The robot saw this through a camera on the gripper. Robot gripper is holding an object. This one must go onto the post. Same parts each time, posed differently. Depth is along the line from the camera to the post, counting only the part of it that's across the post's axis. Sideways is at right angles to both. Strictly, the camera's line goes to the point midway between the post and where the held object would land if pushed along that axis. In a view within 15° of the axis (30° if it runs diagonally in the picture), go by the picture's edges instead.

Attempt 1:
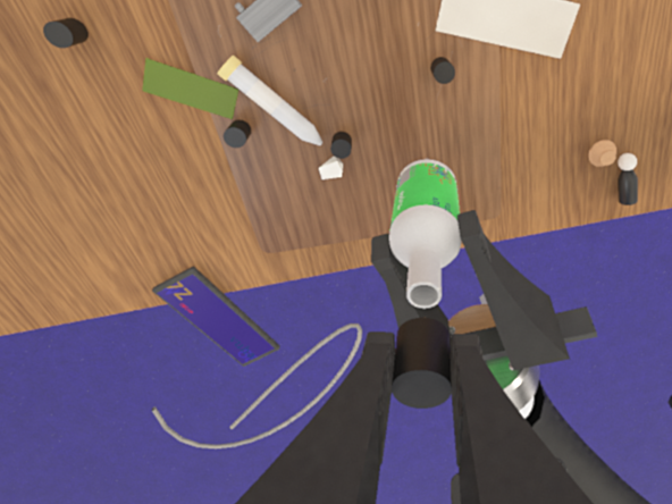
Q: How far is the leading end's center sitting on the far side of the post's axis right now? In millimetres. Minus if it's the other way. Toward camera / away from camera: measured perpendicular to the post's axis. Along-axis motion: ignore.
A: 0.0
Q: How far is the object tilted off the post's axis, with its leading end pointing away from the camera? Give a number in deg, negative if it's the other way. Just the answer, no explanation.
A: 0
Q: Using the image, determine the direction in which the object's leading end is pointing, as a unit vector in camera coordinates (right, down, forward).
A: [0.02, -0.51, 0.86]

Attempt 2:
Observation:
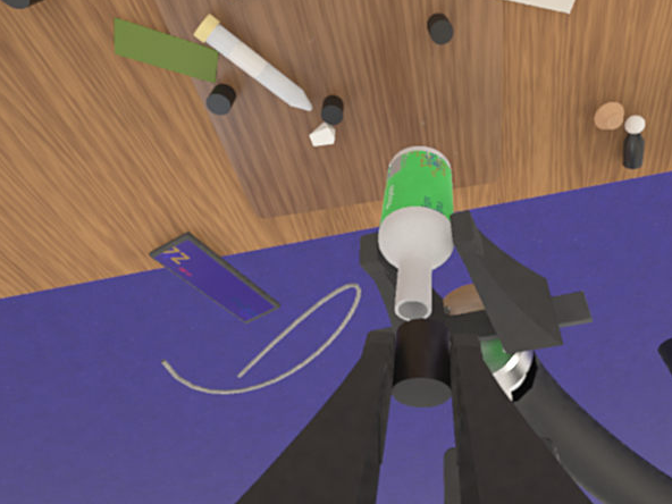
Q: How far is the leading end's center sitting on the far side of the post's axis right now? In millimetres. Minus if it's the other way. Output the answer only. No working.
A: -2.6
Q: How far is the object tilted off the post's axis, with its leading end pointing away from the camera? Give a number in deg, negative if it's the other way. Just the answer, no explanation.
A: 0
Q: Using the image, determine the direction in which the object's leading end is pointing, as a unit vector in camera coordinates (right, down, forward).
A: [0.02, -0.63, 0.78]

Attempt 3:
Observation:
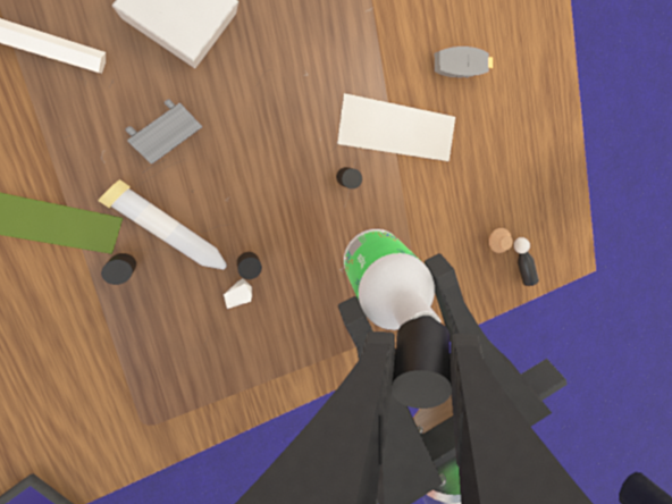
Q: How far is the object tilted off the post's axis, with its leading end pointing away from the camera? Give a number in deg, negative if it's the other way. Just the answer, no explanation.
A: -9
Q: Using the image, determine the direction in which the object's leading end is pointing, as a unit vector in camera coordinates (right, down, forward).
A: [0.02, -0.51, 0.86]

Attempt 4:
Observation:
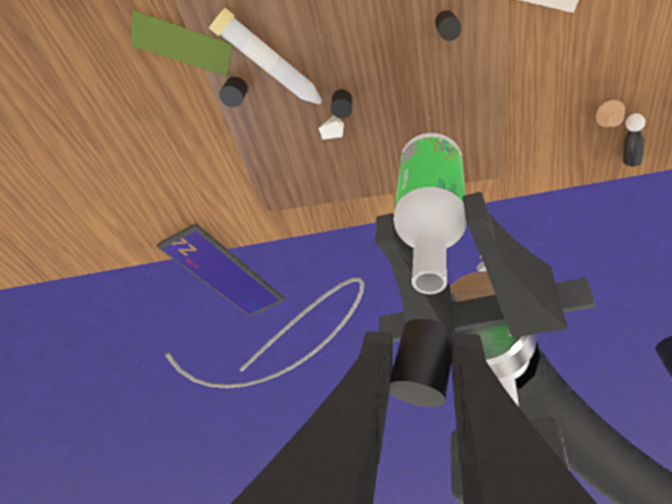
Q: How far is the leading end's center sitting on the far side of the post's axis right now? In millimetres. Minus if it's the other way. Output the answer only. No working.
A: -1.6
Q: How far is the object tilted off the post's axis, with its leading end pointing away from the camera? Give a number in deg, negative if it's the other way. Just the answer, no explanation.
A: -7
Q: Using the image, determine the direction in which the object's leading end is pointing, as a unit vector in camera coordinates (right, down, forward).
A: [0.21, -0.69, 0.69]

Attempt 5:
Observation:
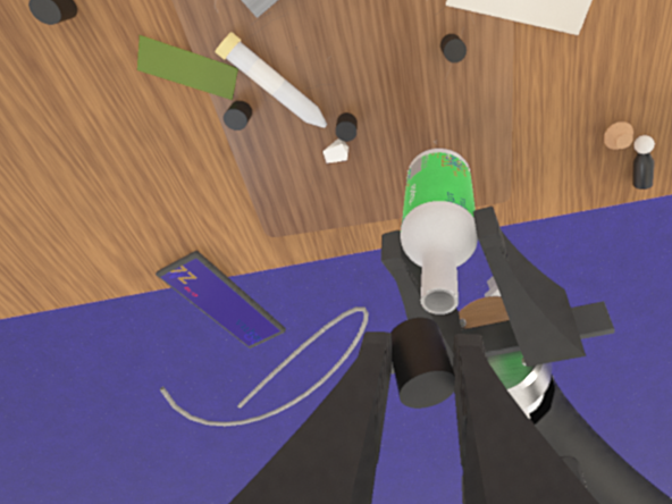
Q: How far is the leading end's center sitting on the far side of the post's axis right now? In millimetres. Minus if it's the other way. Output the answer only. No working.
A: 4.7
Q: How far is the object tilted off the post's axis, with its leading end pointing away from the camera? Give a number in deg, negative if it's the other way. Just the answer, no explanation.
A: 0
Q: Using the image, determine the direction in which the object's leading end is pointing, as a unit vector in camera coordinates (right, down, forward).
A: [-0.24, -0.54, 0.81]

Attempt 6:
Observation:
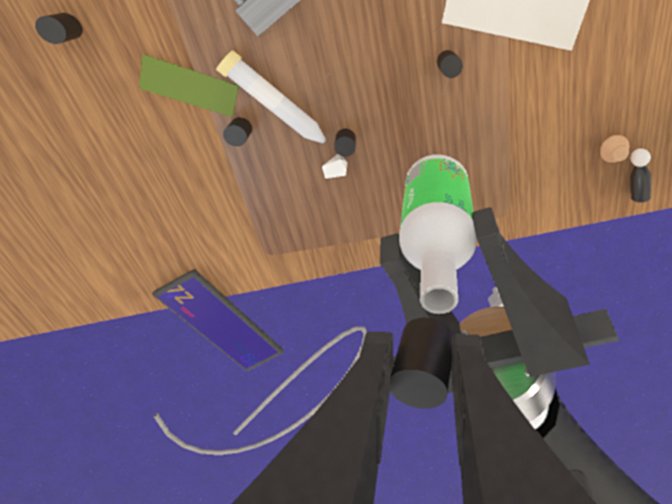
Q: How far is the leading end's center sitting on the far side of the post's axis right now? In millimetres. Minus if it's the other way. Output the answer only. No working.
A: 7.2
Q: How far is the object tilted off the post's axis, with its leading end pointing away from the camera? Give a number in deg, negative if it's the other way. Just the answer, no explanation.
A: 0
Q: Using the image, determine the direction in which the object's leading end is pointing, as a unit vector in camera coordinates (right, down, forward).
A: [0.17, -0.50, 0.85]

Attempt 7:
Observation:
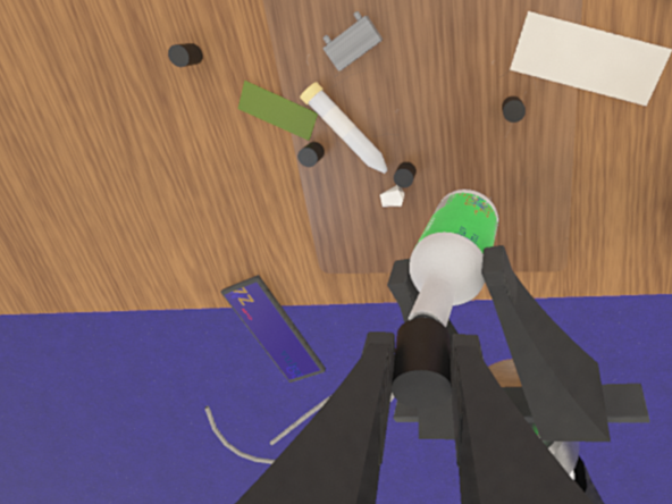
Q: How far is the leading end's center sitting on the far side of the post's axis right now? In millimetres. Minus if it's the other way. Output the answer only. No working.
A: 0.4
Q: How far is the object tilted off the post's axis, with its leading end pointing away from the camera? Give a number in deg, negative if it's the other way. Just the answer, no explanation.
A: -2
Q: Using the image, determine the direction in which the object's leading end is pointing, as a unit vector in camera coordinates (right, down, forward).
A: [0.02, -0.51, 0.86]

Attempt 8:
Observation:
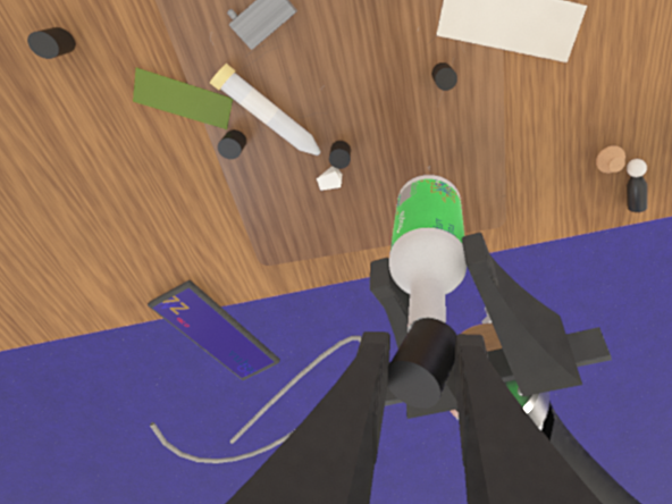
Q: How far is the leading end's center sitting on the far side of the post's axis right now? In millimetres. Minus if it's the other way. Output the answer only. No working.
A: -0.2
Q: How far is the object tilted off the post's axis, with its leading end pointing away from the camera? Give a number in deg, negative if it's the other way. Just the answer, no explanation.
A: 6
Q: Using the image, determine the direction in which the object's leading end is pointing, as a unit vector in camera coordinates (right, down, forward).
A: [0.36, -0.39, 0.85]
